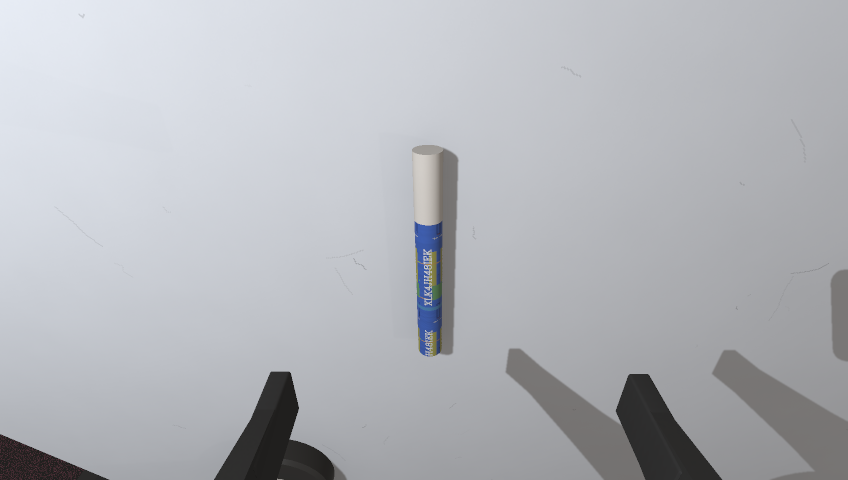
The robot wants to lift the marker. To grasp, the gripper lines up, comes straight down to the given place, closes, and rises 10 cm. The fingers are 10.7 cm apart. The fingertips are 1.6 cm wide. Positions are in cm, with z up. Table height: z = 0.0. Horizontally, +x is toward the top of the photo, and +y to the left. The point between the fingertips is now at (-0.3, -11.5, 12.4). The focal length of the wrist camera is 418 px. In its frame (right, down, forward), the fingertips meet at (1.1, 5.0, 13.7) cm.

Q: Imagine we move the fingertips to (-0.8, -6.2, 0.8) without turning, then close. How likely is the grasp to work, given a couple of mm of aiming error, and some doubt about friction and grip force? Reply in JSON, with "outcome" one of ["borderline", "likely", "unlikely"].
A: {"outcome": "borderline"}

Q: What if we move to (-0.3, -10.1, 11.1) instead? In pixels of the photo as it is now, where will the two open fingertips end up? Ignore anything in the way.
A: (265, 361) and (566, 363)

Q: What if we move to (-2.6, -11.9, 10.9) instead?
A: (325, 398) and (601, 400)

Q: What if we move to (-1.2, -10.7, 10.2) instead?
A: (294, 358) and (571, 360)
